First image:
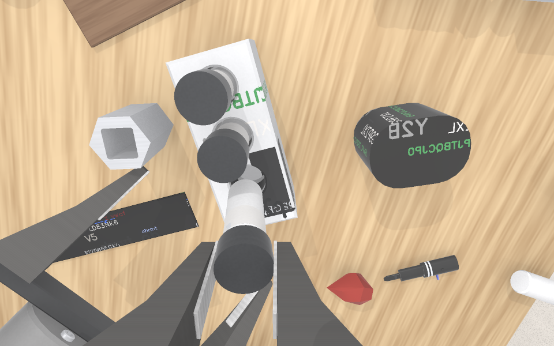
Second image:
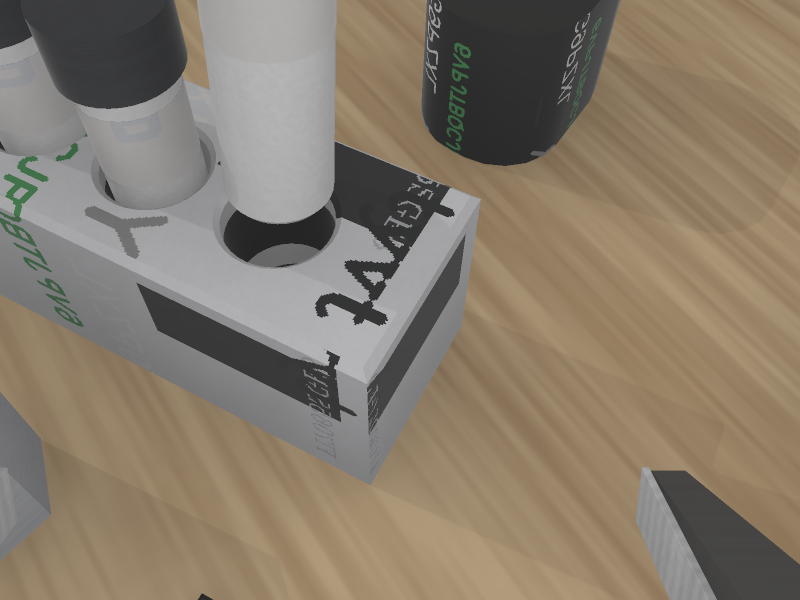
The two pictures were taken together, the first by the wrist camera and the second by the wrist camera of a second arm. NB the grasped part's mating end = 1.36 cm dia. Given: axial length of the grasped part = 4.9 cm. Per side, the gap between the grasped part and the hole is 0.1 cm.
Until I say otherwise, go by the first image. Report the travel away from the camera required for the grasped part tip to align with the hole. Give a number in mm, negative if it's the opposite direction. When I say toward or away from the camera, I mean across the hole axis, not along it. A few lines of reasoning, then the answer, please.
The first image: leading end at (245,193), hole at (247,182)
The second image: leading end at (279,187), hole at (277,216)
Let g be the gap along the axis, d the offset away from the first image's camera, and s the offset to the right in the first image
s ≈ 0.2 mm
In the first image it looks 4.5 mm out along the axis: 0.4 g + 0.92 d = 4.5
In the second image it looks 3.5 mm out along the axis: 0.64 g - 0.71 d + 0.29 s = 3.5
Solving: g = 7.3 mm, d = 1.7 mm
Answer: -1.7

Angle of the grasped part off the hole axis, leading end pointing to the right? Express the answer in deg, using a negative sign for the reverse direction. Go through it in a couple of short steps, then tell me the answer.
Leading end at (245,193)
30 mm back along its center line: (244,232)
If it were straight, that would be at (237,233)
The difference has a component of 7.6 px to the right
At about 3.13 px/mm, that's 7.6 / 3.13 = 2.4 mm
Its rear end leans asin(2.4 / 30) = 5° that way, so its leading end points to the left
Answer: -5

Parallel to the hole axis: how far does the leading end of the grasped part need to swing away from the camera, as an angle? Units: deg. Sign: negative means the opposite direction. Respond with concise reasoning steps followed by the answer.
Leading end at (245,193)
30 mm back along its center line: (244,232)
If it were straight, that would be at (237,233)
The difference has a component of 1.7 px nearer to the camera
At about 2.7 px/mm, that's 1.7 / 2.7 = 0.6 mm
Its rear end leans asin(0.6 / 30) = 1° that way, so its leading end points further from the camera
Answer: -1

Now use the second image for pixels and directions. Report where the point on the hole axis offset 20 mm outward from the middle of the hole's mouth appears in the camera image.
(258,104)

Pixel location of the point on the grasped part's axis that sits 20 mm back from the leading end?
(271,53)

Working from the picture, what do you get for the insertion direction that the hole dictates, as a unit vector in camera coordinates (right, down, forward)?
[-0.02, 0.55, 0.84]

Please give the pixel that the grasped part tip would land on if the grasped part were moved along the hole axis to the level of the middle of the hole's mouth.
(285,224)

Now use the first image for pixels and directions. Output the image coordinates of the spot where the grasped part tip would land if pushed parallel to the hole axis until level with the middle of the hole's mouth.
(246,186)

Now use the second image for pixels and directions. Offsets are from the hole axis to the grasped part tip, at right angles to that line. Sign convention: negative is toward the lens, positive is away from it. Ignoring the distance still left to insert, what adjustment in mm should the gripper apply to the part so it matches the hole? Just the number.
1.5
